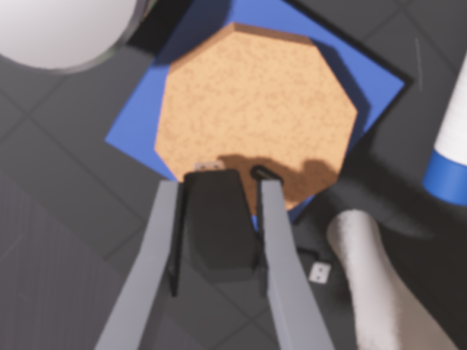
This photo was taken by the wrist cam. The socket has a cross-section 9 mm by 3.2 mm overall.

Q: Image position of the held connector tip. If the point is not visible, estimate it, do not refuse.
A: (208, 164)

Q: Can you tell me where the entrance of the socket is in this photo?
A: (266, 177)

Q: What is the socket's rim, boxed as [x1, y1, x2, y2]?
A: [253, 167, 279, 187]

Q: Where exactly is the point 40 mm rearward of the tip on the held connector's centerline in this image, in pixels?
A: (226, 261)

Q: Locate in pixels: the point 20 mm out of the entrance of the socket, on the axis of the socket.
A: (273, 211)

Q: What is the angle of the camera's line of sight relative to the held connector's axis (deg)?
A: 30 deg

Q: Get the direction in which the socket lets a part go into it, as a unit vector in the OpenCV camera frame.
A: [0.03, -0.31, 0.95]

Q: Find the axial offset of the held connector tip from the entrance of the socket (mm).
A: 10.5 mm

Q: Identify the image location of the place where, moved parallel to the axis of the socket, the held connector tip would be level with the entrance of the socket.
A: (209, 149)

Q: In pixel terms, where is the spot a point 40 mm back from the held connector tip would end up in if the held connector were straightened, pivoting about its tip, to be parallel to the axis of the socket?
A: (205, 248)

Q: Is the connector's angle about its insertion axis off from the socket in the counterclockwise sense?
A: Yes.

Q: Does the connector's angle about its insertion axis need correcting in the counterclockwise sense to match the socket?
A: No.

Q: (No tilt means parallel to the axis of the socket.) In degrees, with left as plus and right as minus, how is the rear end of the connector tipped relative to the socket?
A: -6°

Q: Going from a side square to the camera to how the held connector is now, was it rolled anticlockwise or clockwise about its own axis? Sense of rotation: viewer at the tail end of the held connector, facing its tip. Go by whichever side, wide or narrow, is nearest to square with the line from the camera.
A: clockwise

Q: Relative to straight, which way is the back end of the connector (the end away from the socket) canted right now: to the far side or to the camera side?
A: Far side

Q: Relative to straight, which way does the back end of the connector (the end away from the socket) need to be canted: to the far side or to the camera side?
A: Camera side

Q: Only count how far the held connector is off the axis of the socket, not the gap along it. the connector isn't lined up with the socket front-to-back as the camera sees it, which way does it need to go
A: back, away from the camera

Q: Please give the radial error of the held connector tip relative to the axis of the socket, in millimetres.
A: 19.2 mm
